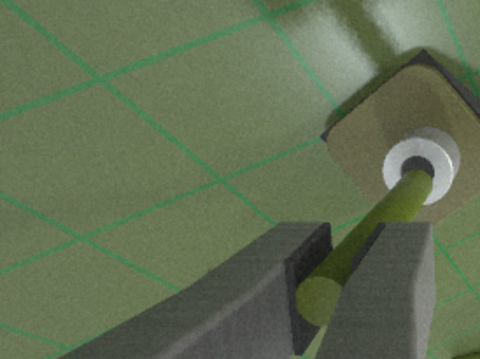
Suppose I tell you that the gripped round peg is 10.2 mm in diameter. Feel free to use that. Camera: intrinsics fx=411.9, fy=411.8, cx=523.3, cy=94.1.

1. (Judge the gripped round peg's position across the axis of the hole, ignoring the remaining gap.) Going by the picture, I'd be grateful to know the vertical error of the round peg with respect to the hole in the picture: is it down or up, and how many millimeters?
Down, 3.9 mm

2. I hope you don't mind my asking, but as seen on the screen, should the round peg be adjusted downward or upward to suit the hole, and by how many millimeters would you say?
Upward, 3.9 mm

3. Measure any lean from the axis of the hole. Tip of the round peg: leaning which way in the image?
Right

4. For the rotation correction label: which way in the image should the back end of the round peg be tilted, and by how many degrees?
Right, 3°

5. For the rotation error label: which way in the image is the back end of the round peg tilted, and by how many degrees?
Left, 3°
